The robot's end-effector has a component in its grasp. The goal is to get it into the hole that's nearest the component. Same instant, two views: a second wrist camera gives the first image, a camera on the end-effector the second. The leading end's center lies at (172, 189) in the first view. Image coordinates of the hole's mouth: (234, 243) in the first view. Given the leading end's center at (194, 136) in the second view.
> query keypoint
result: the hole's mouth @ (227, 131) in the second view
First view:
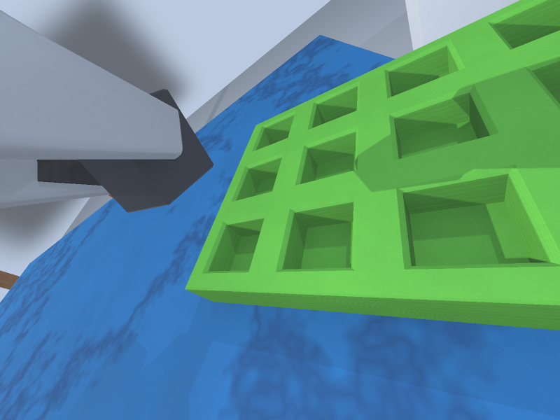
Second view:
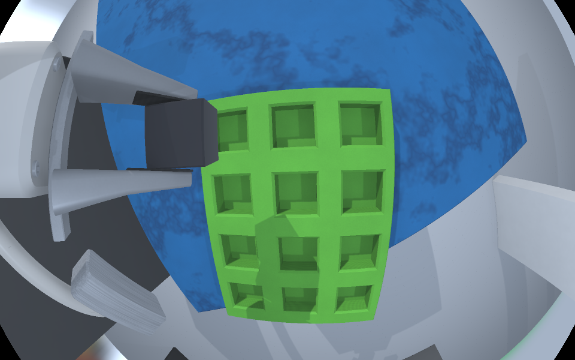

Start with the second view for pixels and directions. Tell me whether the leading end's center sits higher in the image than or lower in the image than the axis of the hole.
lower

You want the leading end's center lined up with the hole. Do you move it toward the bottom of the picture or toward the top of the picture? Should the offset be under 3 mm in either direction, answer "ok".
up

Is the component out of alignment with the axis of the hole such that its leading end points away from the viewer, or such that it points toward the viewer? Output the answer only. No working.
away
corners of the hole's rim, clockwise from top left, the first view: (224, 223), (262, 216), (246, 268), (205, 269)
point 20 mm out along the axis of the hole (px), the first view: (207, 224)
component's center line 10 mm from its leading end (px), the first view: (156, 168)
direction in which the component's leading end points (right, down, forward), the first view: [0.40, 0.78, 0.48]
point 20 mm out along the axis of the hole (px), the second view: (215, 128)
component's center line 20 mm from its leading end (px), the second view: (181, 135)
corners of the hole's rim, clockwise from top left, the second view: (209, 114), (245, 109), (247, 149), (210, 152)
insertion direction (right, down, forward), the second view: [0.13, -0.14, 0.98]
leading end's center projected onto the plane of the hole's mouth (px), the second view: (227, 140)
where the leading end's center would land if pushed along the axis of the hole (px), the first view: (243, 242)
